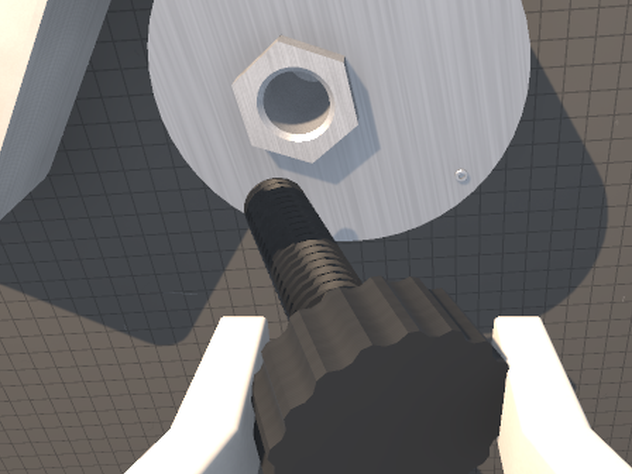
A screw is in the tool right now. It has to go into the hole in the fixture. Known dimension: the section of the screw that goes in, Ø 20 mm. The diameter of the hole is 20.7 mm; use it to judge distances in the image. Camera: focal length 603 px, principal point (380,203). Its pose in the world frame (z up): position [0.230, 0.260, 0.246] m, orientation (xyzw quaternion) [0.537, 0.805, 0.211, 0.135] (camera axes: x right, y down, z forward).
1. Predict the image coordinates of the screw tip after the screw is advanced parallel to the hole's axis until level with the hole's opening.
(279,187)

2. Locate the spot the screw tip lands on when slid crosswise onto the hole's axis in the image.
(291,119)

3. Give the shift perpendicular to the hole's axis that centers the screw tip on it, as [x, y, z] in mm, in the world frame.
[-29.0, -4.2, 0.0]

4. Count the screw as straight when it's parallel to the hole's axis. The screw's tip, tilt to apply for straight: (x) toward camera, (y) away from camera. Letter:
x

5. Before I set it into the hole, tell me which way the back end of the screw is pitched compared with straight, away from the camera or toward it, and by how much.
Toward the camera by 8.9°

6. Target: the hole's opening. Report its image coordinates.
(295,105)

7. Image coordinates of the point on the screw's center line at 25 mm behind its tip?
(294,243)

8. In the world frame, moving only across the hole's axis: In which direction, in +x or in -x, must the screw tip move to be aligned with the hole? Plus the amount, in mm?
29 mm -x

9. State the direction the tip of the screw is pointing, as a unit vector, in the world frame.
[0.16, -0.33, -0.93]

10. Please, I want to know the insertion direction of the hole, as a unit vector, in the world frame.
[0.00, 0.00, -1.00]

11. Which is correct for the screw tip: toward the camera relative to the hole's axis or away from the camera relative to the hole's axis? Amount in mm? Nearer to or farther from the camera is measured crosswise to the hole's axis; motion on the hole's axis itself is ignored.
29 mm away

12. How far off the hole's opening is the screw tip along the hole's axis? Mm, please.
12 mm

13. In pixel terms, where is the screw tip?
(274,205)

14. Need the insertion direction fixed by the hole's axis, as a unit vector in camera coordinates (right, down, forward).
[-0.01, -0.48, 0.87]

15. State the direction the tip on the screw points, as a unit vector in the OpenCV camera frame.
[-0.37, -0.43, 0.82]

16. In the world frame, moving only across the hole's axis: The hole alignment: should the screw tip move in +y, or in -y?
-y

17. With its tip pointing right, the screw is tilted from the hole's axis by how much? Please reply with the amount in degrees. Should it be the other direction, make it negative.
-19.6

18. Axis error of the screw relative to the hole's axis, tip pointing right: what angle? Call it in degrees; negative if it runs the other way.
-19.6
